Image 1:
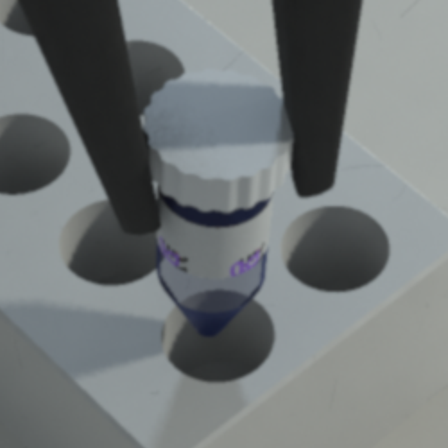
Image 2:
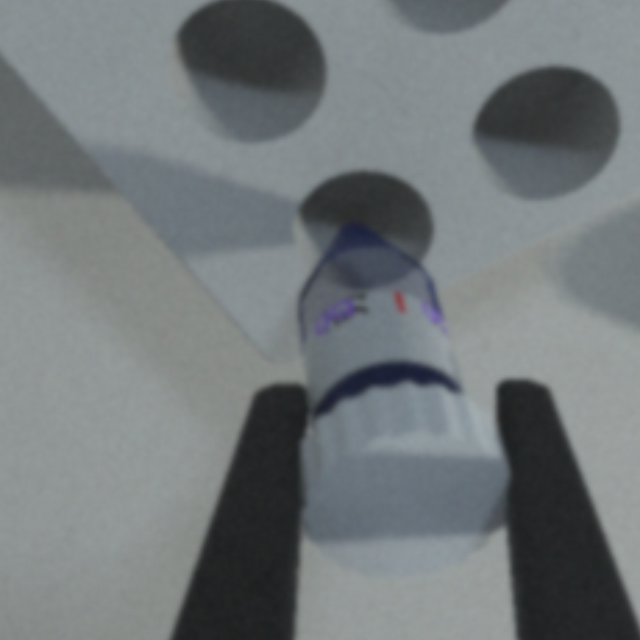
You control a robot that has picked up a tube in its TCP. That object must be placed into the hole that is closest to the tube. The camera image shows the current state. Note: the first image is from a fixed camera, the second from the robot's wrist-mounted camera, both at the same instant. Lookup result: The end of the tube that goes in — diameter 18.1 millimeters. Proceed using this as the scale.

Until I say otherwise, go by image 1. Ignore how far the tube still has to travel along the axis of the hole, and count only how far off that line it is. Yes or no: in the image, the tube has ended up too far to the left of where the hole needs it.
Yes

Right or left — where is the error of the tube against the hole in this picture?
Left

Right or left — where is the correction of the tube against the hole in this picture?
Right

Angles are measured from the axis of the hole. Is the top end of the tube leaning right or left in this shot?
Right.

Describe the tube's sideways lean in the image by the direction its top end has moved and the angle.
Right, 4°

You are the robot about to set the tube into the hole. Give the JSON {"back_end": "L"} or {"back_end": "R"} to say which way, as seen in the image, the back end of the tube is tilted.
{"back_end": "R"}
